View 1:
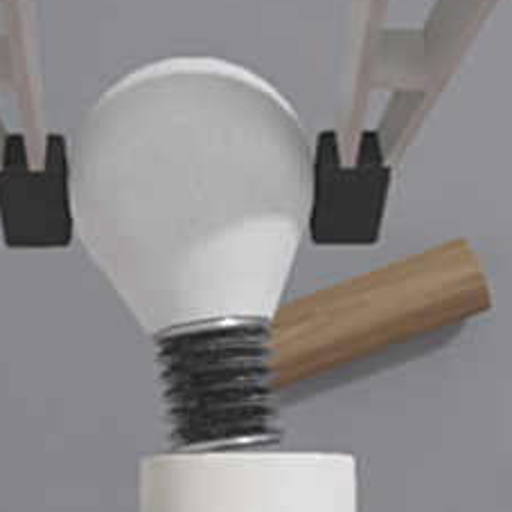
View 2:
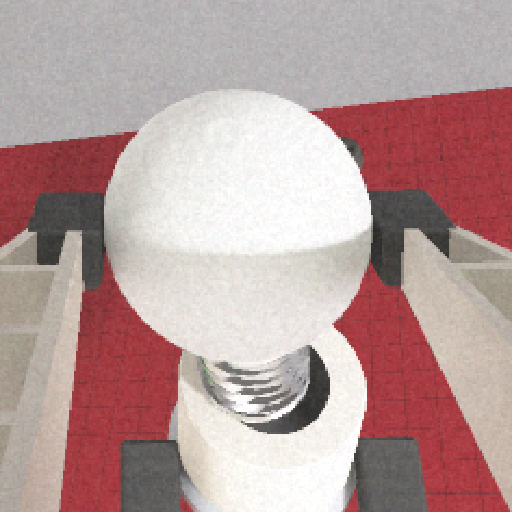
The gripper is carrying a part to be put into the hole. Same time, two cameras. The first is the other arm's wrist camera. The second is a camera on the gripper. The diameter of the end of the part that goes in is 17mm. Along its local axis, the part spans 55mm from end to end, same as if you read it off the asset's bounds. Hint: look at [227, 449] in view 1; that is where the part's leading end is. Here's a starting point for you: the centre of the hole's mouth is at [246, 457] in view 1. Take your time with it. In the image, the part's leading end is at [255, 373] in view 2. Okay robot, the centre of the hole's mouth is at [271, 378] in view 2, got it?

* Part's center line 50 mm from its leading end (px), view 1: [179, 101]
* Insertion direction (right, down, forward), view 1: [0.00, 0.99, -0.11]
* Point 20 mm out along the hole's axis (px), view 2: [281, 304]
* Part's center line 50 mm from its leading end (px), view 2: [227, 158]
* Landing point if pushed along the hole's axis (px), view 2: [254, 377]
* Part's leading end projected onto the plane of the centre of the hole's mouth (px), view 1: [227, 458]
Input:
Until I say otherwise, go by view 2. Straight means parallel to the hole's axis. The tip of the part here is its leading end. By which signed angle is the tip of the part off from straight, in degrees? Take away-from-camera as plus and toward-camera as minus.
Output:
+2°
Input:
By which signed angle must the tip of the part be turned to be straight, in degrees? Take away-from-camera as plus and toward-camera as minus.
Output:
-2°
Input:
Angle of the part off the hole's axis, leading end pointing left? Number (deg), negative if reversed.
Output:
-7
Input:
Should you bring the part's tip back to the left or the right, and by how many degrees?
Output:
The left, 7°
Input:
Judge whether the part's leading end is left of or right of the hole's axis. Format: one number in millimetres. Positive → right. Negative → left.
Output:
-2.6
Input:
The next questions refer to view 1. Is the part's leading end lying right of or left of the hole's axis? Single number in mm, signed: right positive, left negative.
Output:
-2.6
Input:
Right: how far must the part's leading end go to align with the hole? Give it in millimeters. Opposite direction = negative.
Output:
2.6
